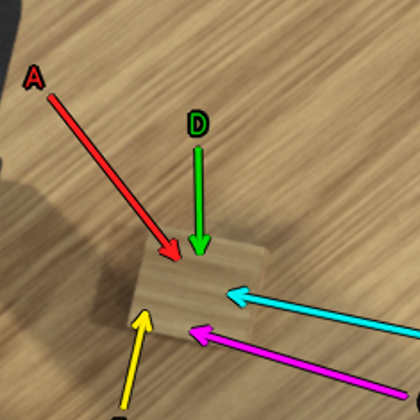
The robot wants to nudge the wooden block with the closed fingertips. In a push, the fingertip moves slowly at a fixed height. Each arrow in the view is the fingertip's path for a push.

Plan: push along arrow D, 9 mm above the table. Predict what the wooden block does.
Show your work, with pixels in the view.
The push goes from (198, 149) to (199, 251).
In the view, it goes mostly down.
The center of mass is at (200, 288).
The push's line passes through the center of mass.
Pushing down, through the center of mass, slides it with almost no turn.
Answer: It slides along with almost no turn.
